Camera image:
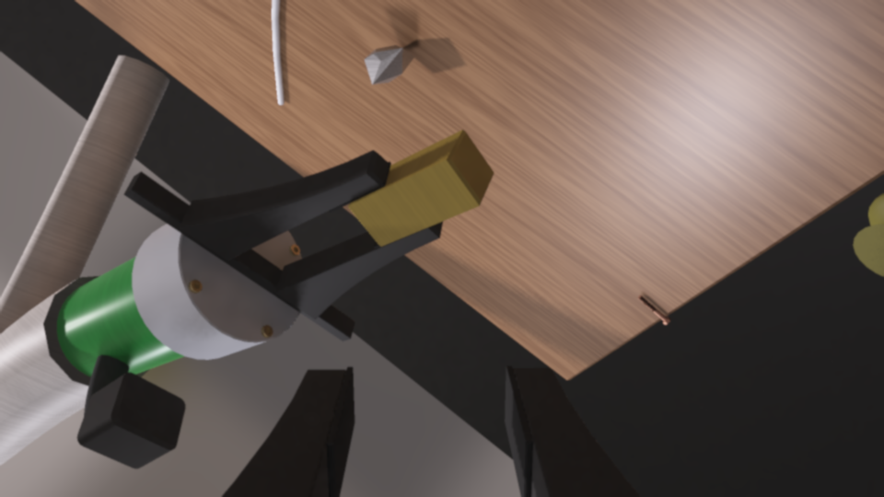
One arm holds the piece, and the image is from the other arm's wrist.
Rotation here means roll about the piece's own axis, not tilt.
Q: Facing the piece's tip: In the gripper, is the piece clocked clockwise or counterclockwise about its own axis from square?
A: clockwise
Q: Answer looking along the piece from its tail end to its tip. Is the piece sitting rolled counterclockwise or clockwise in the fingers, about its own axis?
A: counterclockwise
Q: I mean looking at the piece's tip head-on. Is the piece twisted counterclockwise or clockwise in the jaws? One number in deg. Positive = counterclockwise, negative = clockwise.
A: -15
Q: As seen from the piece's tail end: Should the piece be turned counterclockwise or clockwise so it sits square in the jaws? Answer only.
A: clockwise
